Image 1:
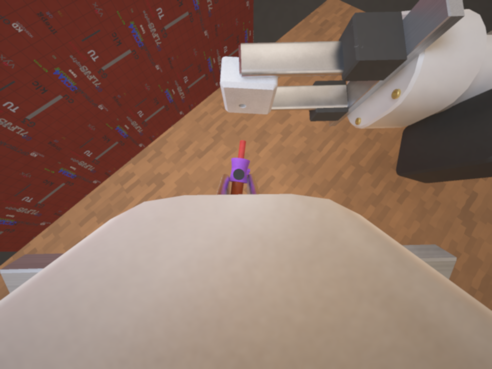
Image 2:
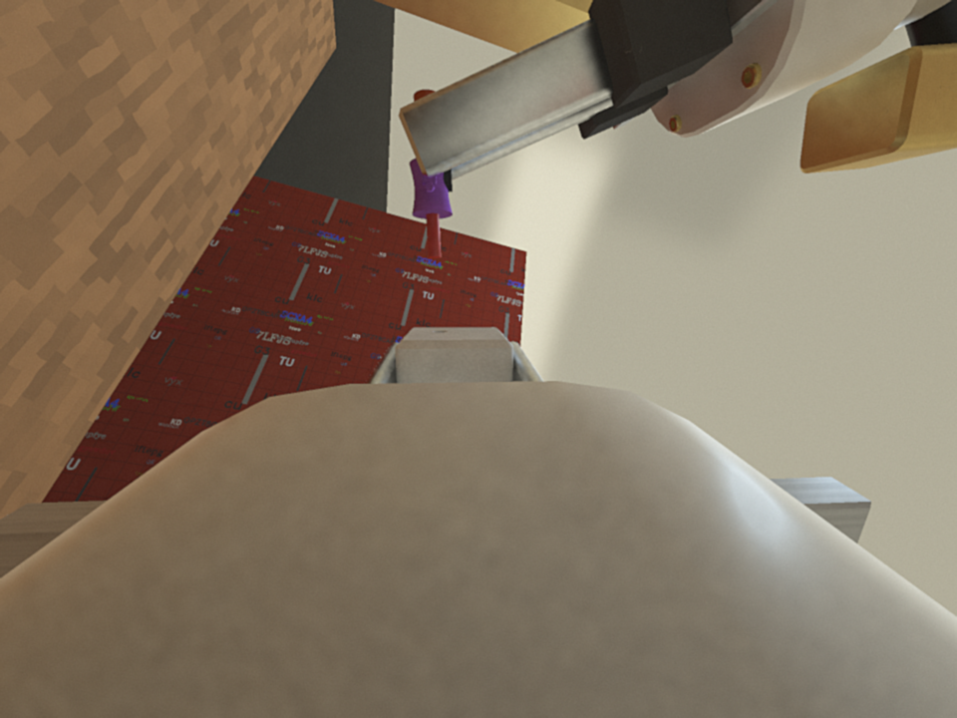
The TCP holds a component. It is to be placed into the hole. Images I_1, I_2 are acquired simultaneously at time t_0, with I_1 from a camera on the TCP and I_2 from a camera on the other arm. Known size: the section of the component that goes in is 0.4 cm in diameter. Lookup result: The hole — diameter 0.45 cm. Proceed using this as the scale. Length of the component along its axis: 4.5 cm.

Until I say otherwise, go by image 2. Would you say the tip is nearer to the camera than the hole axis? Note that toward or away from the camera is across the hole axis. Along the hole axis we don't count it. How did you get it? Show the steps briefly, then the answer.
Image 2: tip at (434, 257), hole at (440, 331)
Image 1: tip at (243, 141), hole at (242, 105)
Let g be the gap along the axis, d the offset away from image 2's camera, and s the offset to the right in image 2
s ≈ -1.3 mm
In image 2 it looks 22.4 mm out along the axis: 0.99 g + 0.13 d = 22.4
In image 1 it looks 1.7 mm across the axis (right is positive): -1.0 d - 0.08 s = 1.7
Solving: g = 22.8 mm, d = -1.6 mm
Answer: yes
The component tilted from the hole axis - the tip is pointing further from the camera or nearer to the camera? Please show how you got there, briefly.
If it were straight, the component would be seen about 93° from end-on
It's seen about 97° from end-on
Its rear end leans 97 - 93 = 4° further from the camera, so its tip points nearer to the camera
Answer: nearer
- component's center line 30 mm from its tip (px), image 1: (237, 187)
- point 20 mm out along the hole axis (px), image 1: (240, 135)
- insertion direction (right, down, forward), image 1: [0.05, -0.99, 0.10]
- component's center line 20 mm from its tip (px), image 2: (431, 187)
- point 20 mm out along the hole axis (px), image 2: (439, 267)
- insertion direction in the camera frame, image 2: [0.00, 0.98, 0.21]
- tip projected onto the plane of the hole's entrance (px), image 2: (436, 332)
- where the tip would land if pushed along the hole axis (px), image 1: (244, 107)
